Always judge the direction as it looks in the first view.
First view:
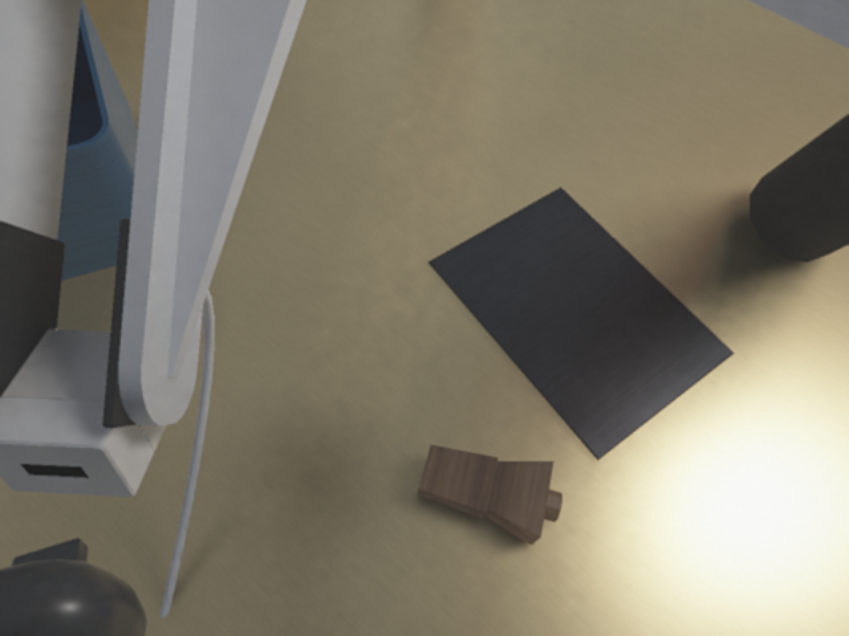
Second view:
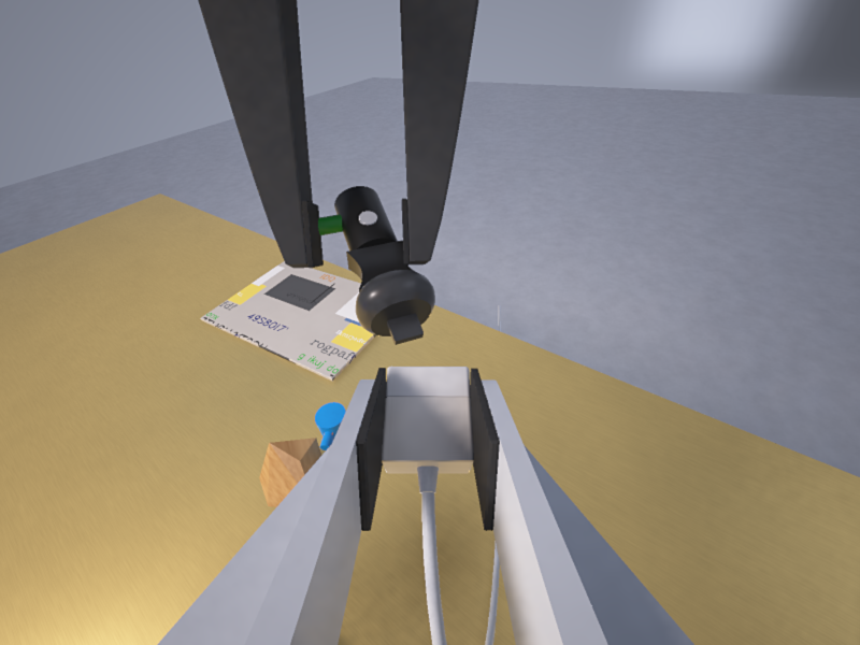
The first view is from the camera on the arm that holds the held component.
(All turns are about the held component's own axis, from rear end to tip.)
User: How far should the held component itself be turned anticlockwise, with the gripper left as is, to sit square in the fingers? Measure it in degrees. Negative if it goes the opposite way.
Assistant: -5
